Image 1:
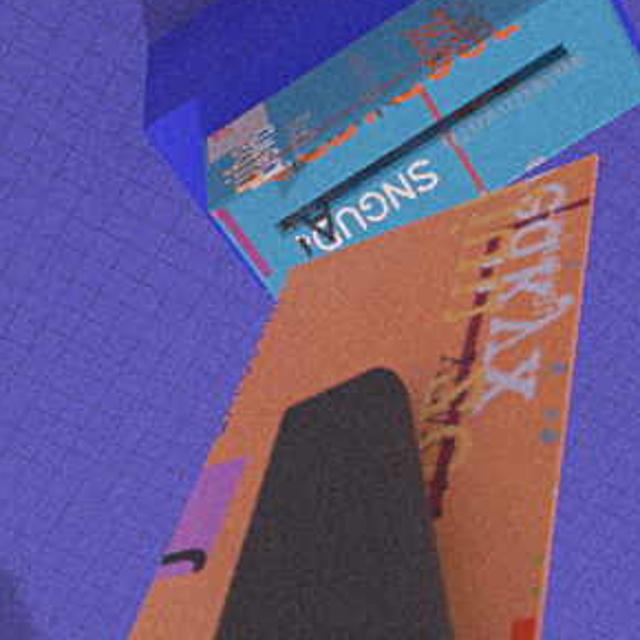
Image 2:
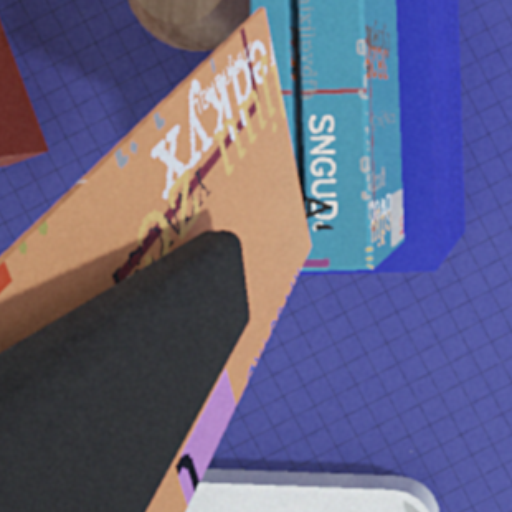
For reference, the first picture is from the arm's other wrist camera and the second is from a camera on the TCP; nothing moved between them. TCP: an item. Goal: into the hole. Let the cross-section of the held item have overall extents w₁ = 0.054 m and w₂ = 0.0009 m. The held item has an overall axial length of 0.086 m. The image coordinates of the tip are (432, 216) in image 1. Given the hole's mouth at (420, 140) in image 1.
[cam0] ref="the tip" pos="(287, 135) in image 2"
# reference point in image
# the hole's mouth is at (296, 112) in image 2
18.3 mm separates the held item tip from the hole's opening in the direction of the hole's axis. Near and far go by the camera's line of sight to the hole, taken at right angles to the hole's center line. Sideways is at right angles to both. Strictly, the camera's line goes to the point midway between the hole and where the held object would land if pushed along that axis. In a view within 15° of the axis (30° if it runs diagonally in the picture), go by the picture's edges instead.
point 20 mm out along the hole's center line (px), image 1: (446, 184)
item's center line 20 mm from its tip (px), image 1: (408, 297)
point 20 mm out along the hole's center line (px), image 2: (263, 114)
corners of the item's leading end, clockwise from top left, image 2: (261, 14), (266, 14), (310, 240), (306, 240)
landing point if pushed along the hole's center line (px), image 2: (315, 131)
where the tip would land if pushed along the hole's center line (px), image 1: (410, 174)
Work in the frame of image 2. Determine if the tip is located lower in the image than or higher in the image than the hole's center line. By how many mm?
4.6 mm lower
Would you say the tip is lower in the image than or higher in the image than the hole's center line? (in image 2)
lower
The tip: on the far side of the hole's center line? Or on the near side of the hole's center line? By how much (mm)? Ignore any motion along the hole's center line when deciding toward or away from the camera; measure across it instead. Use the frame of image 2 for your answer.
3.8 mm to the near side
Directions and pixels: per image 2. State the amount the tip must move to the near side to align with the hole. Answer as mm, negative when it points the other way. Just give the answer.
-3.8
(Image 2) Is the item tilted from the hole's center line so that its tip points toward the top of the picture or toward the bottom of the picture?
up
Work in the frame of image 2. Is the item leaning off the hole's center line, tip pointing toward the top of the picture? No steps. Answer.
yes
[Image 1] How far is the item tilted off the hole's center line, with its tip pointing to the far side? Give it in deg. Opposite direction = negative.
-1
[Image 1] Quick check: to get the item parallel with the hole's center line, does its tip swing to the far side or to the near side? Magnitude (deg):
1 degree to the far side
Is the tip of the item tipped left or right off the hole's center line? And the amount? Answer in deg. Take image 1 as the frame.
24 degrees right
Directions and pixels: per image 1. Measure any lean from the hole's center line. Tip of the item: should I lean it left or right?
Left.
